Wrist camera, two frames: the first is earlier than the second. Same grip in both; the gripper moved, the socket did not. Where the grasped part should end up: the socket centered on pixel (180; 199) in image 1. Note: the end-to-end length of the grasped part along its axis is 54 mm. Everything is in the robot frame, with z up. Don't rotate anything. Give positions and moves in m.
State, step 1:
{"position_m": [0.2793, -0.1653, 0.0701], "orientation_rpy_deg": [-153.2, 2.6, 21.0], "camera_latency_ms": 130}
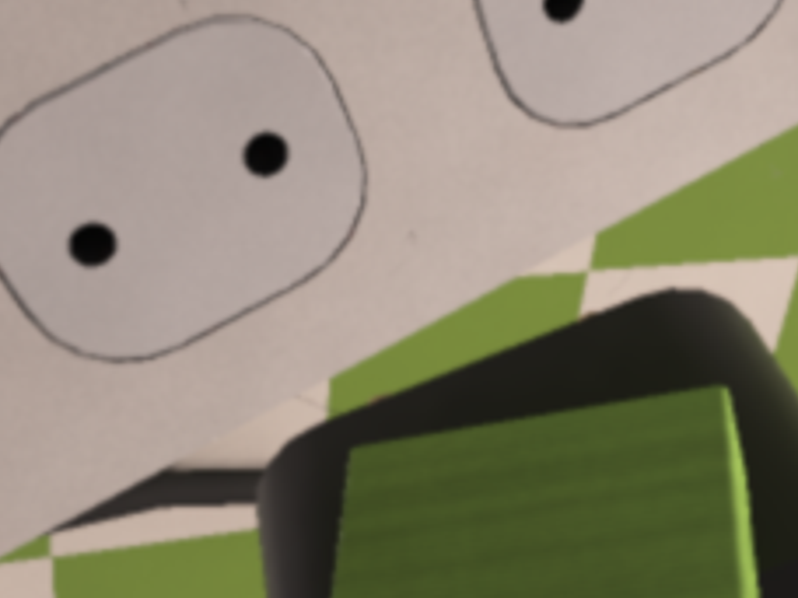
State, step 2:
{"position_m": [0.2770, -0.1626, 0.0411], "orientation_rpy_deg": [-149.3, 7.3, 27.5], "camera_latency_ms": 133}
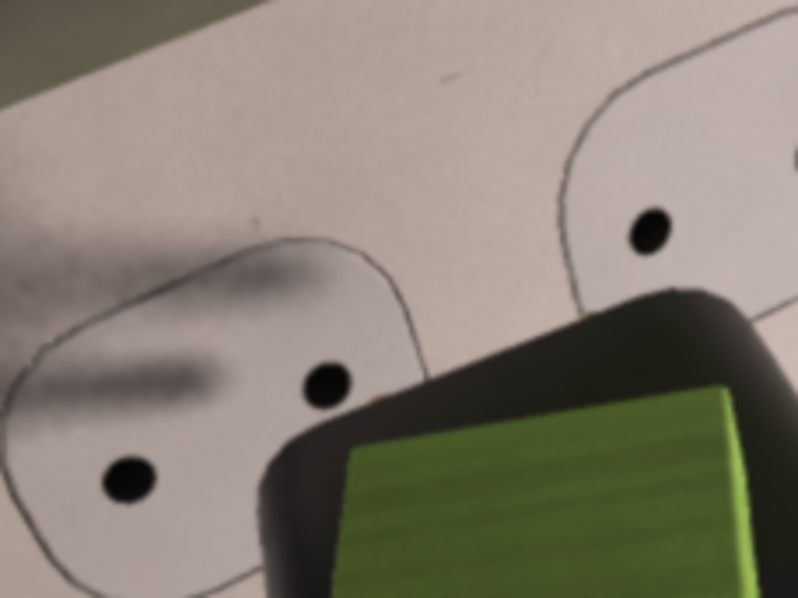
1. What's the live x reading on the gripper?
0.2770 m
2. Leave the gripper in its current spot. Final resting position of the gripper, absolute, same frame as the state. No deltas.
[0.2770, -0.1626, 0.0411]
